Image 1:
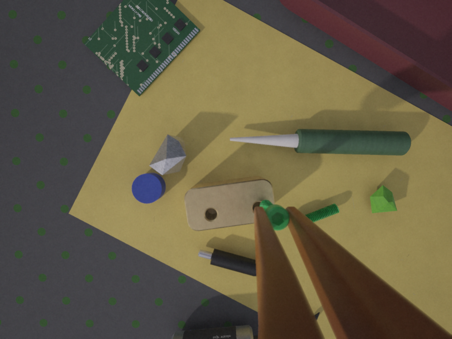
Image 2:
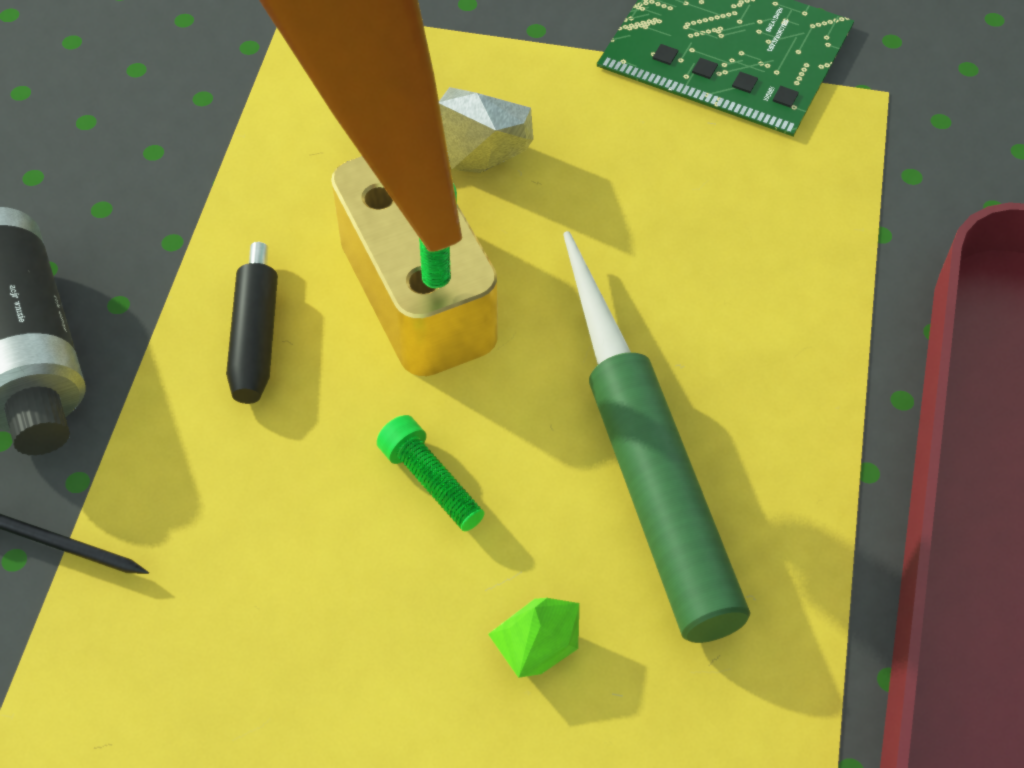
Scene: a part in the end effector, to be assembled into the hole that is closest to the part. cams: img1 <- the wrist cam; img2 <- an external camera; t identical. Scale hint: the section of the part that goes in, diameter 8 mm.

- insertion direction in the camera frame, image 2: [0.00, 0.55, 0.84]
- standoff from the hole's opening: 5 mm
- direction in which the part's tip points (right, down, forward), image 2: [-0.01, 0.53, 0.85]
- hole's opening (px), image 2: (424, 279)
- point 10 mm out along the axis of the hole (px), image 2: (422, 257)
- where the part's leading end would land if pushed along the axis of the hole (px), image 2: (437, 288)
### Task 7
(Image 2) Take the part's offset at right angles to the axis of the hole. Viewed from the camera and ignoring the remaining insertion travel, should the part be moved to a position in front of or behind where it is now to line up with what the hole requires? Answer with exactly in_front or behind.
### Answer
behind
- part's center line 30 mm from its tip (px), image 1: (275, 216)
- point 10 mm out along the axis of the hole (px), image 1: (260, 211)
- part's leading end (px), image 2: (436, 277)
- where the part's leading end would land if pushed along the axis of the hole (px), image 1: (264, 204)
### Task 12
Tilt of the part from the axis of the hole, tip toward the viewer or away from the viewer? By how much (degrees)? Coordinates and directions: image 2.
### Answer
away, 1 degree
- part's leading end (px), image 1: (265, 205)
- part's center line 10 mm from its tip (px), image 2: (435, 254)
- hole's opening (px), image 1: (258, 207)
